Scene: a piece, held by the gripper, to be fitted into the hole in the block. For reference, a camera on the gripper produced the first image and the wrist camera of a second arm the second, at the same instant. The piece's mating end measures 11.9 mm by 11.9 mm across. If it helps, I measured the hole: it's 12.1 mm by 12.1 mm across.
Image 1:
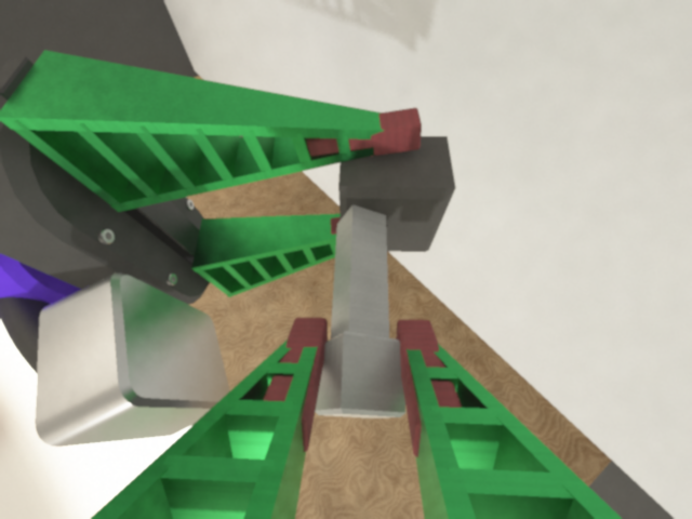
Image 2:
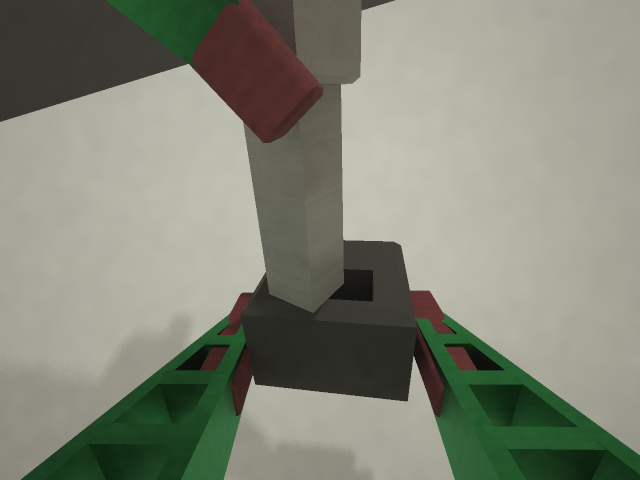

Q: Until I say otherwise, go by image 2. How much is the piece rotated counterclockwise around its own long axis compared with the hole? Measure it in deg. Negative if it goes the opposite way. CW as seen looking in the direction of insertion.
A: -26

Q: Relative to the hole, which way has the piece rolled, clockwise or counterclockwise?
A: Clockwise

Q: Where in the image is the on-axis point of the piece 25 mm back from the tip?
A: [298, 178]

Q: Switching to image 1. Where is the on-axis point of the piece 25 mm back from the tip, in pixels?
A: [359, 289]

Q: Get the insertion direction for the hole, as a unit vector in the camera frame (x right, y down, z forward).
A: [0.04, -0.88, 0.47]

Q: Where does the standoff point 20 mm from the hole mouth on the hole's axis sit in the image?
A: [368, 285]

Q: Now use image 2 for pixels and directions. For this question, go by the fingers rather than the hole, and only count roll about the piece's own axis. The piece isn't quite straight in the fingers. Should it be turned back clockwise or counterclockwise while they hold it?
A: It should be turned back counterclockwise, 28 degrees.

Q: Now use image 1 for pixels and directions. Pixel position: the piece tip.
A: [360, 220]

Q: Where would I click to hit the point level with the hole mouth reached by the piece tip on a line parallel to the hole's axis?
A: [361, 219]

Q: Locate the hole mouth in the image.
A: [368, 233]

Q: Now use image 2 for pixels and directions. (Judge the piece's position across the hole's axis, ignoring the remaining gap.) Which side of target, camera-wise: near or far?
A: Near.

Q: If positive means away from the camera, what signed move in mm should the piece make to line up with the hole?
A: +2 mm

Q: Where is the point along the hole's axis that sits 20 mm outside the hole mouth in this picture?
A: [345, 199]

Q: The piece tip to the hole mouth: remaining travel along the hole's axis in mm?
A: 0 mm

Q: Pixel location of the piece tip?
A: [307, 288]

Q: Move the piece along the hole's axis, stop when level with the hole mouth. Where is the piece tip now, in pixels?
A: [307, 289]

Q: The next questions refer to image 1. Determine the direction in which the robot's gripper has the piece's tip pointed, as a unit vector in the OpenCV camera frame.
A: [0.04, -0.88, 0.47]

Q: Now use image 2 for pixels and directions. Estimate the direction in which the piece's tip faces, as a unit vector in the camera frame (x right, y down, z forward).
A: [0.05, 0.90, 0.44]

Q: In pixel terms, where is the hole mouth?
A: [346, 283]

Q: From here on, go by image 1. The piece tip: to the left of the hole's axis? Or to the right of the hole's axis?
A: Left

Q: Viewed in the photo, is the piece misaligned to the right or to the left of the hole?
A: Left
